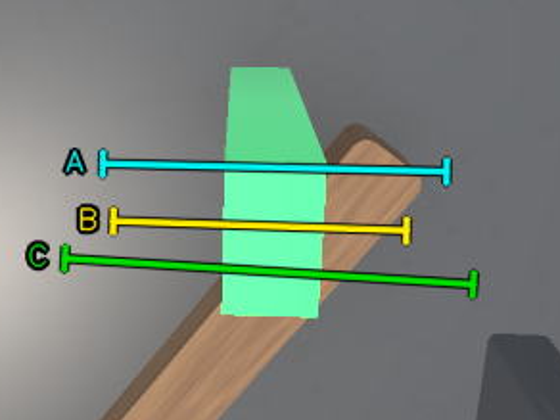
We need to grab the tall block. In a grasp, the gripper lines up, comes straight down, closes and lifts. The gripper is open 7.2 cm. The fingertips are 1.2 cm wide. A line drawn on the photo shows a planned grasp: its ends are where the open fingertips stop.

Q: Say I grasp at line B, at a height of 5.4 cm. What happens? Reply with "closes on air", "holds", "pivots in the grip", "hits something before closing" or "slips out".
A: holds
